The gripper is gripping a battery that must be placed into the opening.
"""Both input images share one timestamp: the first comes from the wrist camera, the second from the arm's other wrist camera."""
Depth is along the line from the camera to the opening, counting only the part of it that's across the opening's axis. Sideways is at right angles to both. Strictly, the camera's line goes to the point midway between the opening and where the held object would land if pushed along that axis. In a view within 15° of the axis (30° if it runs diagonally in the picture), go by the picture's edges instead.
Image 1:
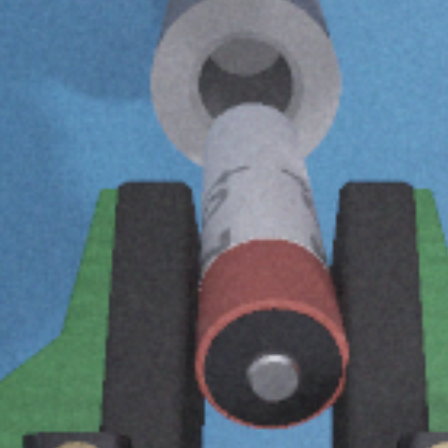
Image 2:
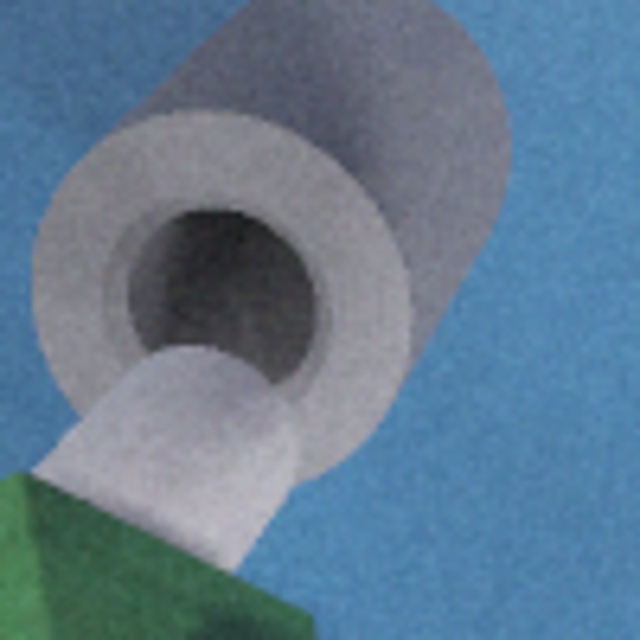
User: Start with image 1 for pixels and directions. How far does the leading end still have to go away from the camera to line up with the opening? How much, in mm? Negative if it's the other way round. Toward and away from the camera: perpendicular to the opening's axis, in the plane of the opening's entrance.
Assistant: -3.6

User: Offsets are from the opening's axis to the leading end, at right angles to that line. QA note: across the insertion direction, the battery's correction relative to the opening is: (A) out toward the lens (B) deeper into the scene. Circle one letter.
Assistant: A

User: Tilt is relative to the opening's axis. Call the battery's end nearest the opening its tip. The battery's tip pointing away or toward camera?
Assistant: away
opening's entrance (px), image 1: (246, 89)
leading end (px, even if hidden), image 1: (252, 150)
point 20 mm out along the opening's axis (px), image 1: (248, 157)
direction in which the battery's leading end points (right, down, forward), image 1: [-0.06, -0.51, 0.86]
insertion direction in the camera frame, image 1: [-0.04, -0.55, 0.83]
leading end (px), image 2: (202, 441)
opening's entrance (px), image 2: (213, 314)
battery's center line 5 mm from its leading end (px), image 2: (168, 482)
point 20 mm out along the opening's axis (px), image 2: (78, 487)
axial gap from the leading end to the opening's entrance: 9.5 mm
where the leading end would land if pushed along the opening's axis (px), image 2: (258, 362)
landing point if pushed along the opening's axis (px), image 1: (251, 119)

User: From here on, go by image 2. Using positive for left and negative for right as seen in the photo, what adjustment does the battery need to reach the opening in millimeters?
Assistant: +3.5 mm

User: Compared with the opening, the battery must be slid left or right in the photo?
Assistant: Left
